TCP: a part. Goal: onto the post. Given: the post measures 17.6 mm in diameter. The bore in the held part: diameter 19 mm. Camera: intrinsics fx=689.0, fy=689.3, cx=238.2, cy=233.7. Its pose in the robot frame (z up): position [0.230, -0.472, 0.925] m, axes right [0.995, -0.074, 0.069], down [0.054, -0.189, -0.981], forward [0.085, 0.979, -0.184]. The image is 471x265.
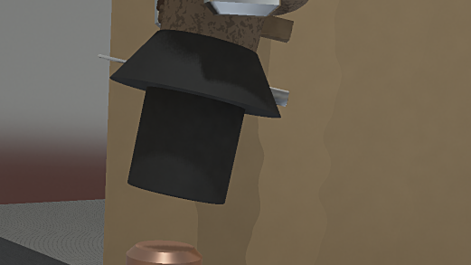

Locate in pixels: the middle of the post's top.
(165, 246)
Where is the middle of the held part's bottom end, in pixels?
(176, 193)
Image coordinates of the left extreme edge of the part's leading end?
(127, 183)
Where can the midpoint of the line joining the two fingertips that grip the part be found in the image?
(209, 25)
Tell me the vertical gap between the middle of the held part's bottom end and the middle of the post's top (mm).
12 mm
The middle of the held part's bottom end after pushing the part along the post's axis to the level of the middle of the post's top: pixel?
(173, 246)
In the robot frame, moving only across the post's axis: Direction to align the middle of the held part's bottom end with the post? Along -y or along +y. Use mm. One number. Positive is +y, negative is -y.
0
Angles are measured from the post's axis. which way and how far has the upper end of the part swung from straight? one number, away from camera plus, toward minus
+3°
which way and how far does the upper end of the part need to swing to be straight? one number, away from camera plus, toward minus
-3°
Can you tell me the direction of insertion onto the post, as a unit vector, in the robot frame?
[0.00, 0.00, -1.00]
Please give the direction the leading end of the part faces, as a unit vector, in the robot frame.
[-0.15, -0.06, -0.99]
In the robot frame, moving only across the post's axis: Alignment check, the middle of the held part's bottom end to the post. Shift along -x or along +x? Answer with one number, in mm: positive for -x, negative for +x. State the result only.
+2
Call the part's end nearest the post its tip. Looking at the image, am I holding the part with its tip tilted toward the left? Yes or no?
Yes
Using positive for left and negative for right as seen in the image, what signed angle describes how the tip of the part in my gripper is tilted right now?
9°
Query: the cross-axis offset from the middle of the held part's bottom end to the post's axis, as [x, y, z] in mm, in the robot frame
[-1.9, -0.2, 0.0]
